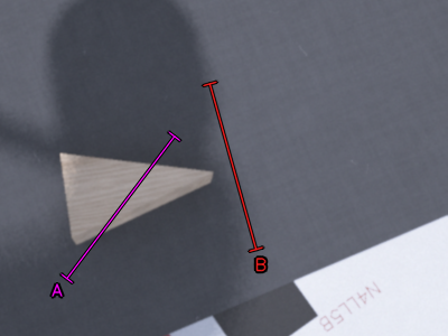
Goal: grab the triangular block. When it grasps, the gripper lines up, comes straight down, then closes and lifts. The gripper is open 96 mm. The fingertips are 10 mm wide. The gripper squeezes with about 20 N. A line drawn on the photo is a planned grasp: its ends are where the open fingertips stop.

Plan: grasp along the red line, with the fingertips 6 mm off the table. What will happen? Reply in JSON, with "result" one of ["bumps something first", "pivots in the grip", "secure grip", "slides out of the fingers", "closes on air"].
{"result": "closes on air"}
